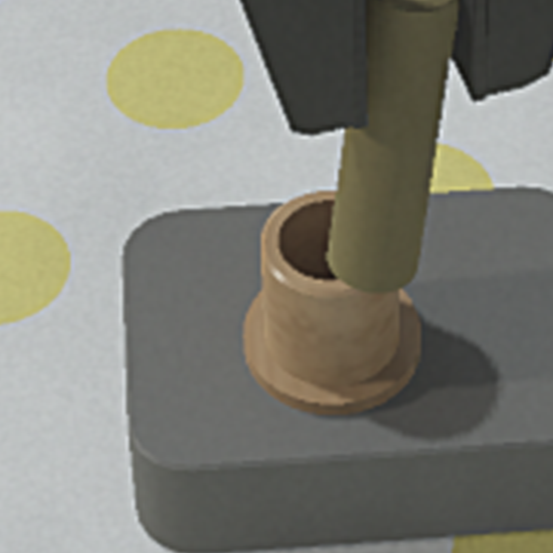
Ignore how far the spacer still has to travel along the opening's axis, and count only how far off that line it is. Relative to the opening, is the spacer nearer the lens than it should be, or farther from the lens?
Nearer
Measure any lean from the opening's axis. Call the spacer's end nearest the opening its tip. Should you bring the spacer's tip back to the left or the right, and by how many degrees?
The right, 6°
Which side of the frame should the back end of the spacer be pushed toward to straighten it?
Left
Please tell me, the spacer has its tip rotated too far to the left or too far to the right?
Too far to the left.
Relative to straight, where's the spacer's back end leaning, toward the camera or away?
It's leaning away from the camera.
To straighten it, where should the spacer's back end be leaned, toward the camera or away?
It should be leaned toward the camera.
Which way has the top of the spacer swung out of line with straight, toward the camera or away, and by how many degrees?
Away from the camera, 4°
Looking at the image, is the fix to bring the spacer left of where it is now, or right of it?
The fix is to bring it left.
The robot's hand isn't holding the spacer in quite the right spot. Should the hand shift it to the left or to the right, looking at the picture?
It should shift it to the left.
